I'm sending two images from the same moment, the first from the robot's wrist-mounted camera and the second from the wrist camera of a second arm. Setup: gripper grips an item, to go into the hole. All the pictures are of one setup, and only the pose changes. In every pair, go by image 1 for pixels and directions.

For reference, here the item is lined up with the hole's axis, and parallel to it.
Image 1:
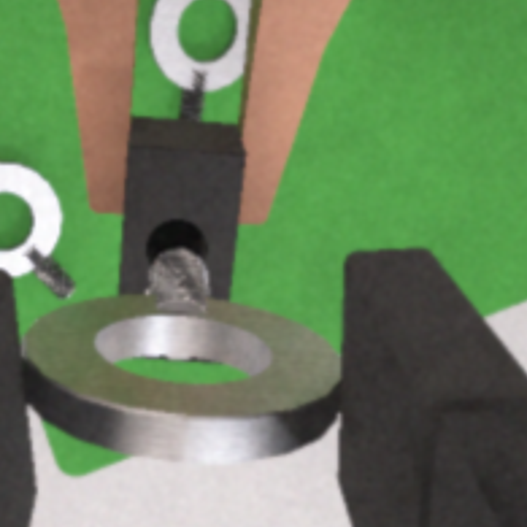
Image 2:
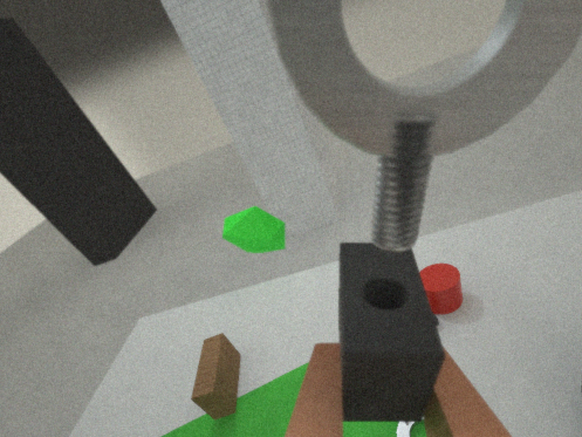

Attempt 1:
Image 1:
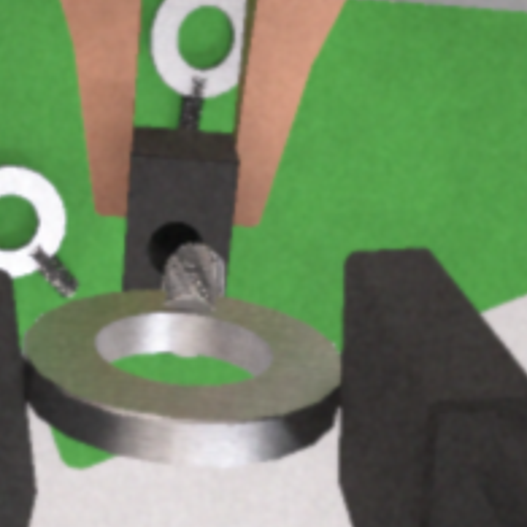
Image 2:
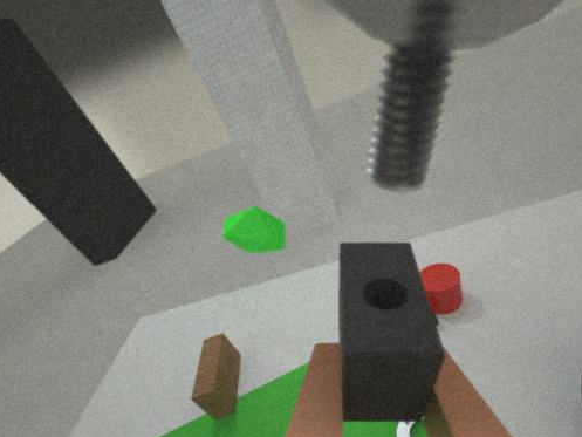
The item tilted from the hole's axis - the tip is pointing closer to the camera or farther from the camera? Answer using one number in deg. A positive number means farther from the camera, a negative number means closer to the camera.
-1.0

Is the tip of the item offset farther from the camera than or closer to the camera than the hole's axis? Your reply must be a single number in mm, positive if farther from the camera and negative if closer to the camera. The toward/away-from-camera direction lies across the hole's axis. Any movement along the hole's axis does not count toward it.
-4
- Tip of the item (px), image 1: [195, 271]
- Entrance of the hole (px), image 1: [175, 249]
